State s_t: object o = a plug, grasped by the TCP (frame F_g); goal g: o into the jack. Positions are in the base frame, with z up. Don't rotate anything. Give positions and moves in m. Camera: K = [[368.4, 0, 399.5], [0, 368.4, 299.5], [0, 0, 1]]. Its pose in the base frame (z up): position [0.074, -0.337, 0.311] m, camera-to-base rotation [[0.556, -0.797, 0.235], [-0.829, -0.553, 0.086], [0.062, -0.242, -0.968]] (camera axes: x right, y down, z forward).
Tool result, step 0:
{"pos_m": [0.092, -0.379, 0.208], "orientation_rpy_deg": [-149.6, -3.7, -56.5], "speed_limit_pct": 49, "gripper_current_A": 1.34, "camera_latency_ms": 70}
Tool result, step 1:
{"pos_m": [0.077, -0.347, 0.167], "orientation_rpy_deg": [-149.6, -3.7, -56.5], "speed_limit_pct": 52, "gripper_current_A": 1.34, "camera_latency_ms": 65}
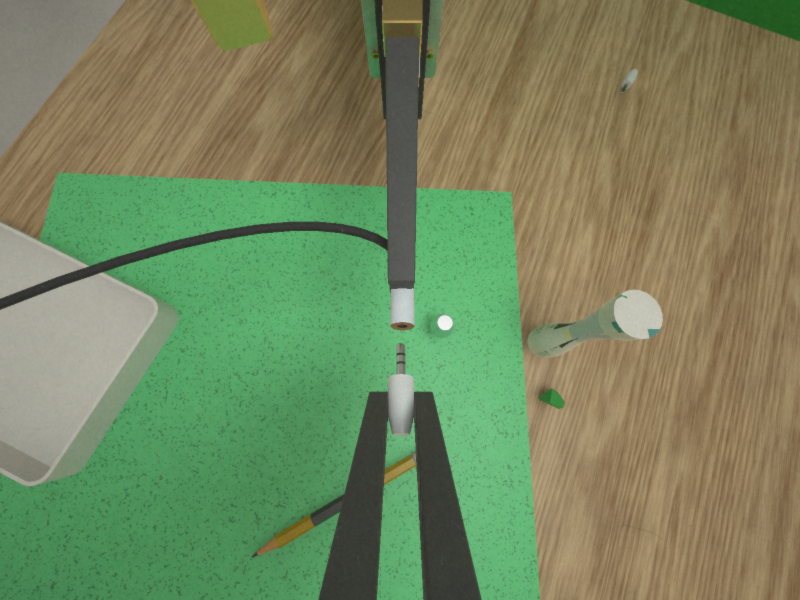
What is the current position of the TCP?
[0.077, -0.347, 0.167]
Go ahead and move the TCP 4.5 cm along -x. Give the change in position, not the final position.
[-0.045, 0.000, 0.000]
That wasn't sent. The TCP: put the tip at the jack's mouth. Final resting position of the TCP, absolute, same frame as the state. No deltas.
[0.082, -0.344, 0.176]
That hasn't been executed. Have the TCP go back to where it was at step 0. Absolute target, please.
[0.092, -0.379, 0.208]
